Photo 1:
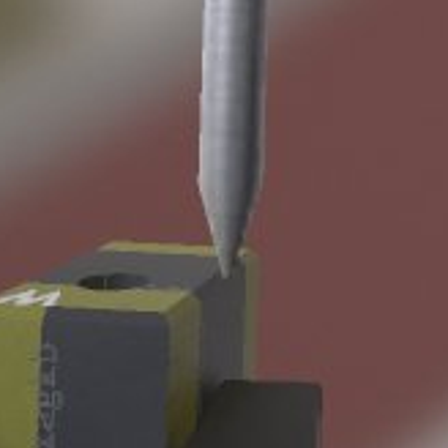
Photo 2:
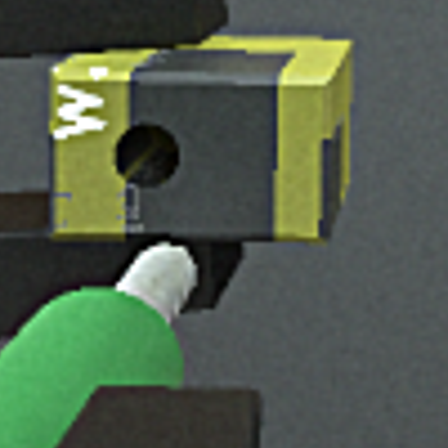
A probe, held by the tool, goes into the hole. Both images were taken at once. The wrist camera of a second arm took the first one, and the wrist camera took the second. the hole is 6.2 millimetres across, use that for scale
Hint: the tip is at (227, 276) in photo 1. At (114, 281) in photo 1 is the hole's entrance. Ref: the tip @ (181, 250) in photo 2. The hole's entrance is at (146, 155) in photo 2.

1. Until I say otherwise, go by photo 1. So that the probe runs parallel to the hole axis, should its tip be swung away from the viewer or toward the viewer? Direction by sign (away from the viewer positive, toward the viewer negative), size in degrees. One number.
0
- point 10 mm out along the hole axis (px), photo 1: (118, 166)
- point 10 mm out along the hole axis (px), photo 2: (123, 179)
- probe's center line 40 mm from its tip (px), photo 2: (74, 406)
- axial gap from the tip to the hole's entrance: 0.2 mm
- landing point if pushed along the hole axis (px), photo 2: (181, 250)
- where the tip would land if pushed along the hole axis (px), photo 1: (227, 278)
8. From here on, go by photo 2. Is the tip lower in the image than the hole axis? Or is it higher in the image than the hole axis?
lower
